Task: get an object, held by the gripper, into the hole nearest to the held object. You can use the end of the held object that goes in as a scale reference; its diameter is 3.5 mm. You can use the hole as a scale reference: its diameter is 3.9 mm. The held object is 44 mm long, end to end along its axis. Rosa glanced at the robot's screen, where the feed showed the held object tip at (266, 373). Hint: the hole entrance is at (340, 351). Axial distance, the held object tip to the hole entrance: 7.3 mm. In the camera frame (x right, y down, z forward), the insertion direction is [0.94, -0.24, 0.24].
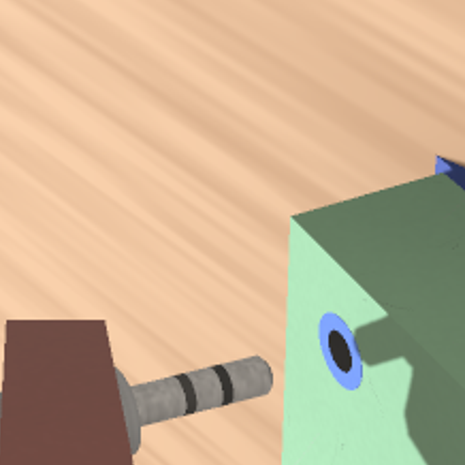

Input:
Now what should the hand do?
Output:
Tilt the object's tail end 3° down in the image and 3° farther from the camera, pivoting on its leading end. Then push it straight in.

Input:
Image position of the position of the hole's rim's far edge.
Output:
(331, 354)

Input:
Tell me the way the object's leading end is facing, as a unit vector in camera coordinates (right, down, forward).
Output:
[0.94, -0.18, 0.29]

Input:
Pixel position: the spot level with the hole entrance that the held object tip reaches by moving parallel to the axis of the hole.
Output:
(339, 350)
